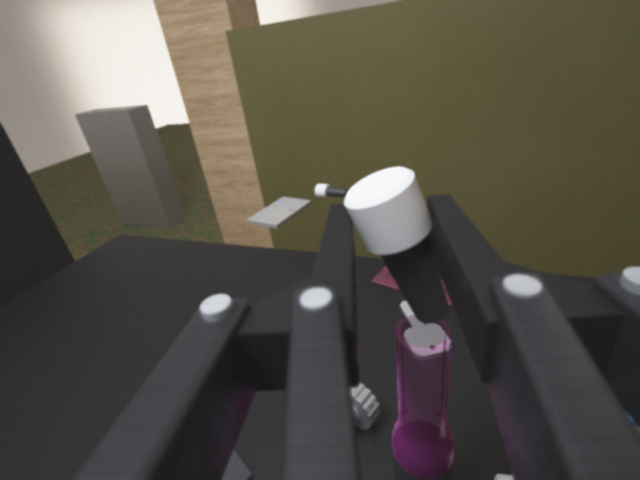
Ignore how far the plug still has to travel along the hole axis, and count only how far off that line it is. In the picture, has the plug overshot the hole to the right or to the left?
It has overshot to the right.
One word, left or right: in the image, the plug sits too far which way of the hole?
right
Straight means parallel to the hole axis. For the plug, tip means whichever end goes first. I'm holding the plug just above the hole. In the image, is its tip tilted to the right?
Yes
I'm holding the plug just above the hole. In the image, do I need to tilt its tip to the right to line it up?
No
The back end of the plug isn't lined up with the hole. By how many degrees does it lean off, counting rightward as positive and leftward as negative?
-18°
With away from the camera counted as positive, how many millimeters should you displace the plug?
1 mm
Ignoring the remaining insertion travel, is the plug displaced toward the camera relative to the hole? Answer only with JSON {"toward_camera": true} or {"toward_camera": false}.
{"toward_camera": true}
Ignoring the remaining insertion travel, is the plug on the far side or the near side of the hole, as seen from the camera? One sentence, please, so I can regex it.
It is on the near side.
